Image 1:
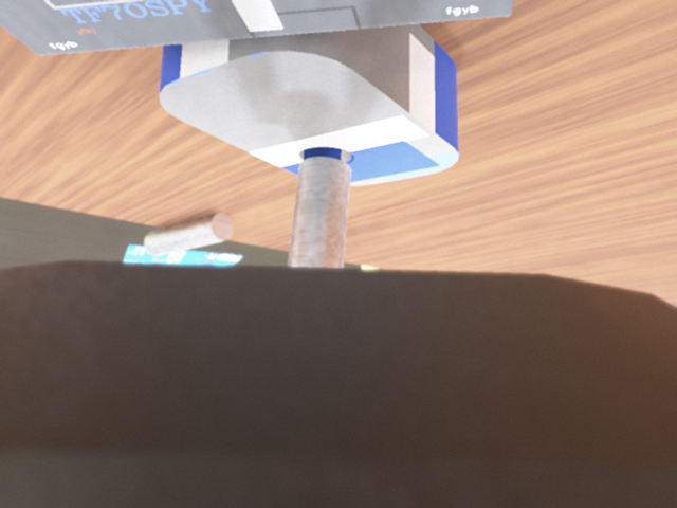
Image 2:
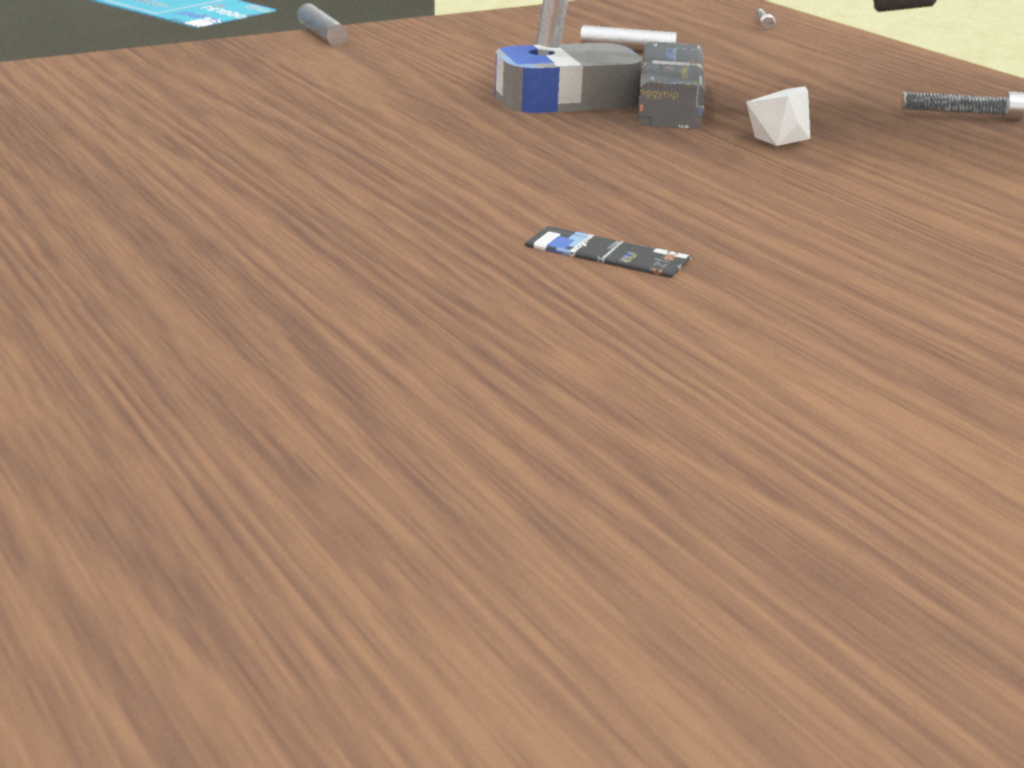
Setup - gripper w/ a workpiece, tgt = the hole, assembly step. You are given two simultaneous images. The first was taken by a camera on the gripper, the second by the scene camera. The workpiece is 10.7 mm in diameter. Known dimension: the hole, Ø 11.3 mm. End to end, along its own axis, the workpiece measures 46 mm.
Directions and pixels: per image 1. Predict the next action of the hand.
Tilt the workpiece's tail end 4.0° right and 6.6° farther from the camera, pivoting on its tip. Shift the workpiece 3 mm farther from the camera. Then slide it straight in.
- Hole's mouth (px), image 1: (325, 157)
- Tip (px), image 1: (325, 169)
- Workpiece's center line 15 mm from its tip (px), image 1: (318, 238)
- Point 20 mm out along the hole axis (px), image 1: (323, 251)
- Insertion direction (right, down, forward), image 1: [0.02, -0.98, 0.21]
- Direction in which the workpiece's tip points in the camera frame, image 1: [0.09, -0.94, 0.32]
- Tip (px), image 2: (547, 44)
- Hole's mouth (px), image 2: (541, 52)
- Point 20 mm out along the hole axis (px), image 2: (543, 5)
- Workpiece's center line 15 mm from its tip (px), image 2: (553, 9)
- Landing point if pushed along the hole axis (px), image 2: (547, 52)
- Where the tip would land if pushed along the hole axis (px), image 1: (325, 152)
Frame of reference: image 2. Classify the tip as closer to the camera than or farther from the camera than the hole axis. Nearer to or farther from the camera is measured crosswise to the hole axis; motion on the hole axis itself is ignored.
Closer
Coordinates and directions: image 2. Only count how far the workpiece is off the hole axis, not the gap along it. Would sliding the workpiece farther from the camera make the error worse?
No
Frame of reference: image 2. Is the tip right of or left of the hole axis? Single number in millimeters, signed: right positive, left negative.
2
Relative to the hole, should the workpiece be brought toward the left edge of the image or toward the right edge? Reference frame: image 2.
It should be brought toward the left edge.
